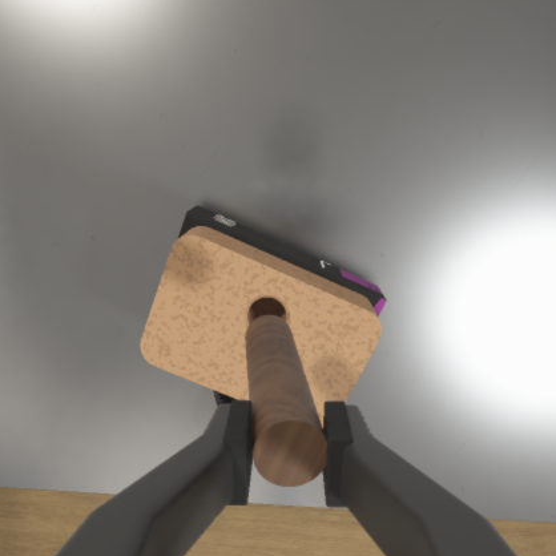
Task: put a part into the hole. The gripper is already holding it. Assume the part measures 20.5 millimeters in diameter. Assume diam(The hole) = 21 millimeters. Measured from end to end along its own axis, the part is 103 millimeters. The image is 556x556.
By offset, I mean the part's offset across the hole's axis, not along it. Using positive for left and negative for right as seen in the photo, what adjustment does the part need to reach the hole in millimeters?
+3 mm
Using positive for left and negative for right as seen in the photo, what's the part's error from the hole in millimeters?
-3 mm
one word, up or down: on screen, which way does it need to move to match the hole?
down
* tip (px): (268, 338)
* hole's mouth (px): (266, 317)
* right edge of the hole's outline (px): (286, 317)
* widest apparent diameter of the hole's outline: 40 px
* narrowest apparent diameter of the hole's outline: 39 px
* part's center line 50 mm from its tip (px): (276, 381)
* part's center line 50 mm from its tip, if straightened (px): (263, 381)
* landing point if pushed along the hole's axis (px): (272, 304)
